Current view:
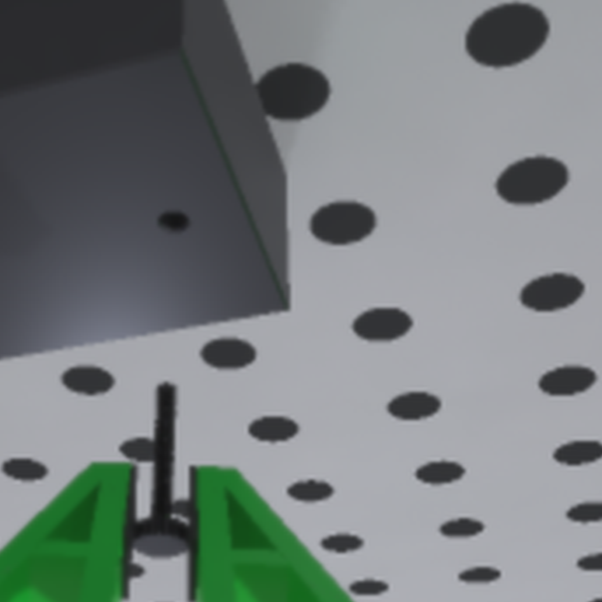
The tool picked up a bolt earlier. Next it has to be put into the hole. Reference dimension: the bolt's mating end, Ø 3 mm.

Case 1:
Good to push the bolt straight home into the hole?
Yes. It's lined up and straight, so slide it straight in.
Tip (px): [166, 387]
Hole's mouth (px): [173, 222]
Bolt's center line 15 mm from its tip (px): [162, 481]
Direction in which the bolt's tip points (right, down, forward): [0.04, -0.83, 0.56]
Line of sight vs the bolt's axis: 57°
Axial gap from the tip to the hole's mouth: 30.7 mm
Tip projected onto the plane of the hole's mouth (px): [173, 221]
